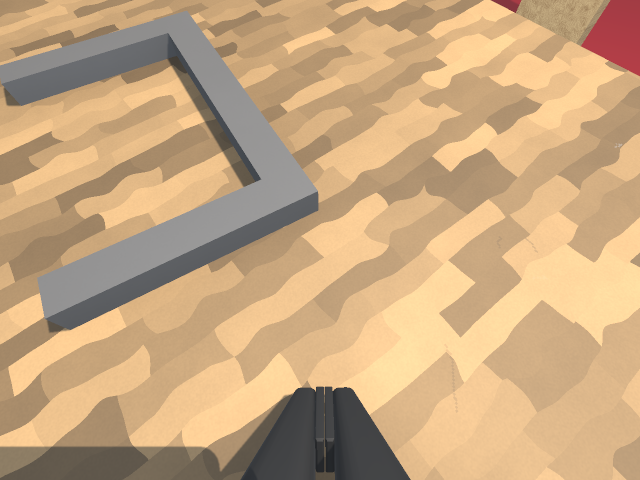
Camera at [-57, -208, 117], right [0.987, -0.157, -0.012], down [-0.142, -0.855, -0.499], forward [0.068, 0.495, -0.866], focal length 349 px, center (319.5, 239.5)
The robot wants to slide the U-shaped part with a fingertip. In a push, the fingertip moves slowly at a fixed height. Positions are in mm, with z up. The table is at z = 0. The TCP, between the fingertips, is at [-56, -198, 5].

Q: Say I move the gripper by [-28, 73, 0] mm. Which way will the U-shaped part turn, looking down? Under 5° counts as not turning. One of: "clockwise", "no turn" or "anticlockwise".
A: no turn

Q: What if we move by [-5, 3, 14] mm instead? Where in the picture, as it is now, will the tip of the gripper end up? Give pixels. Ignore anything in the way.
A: [303, 386]
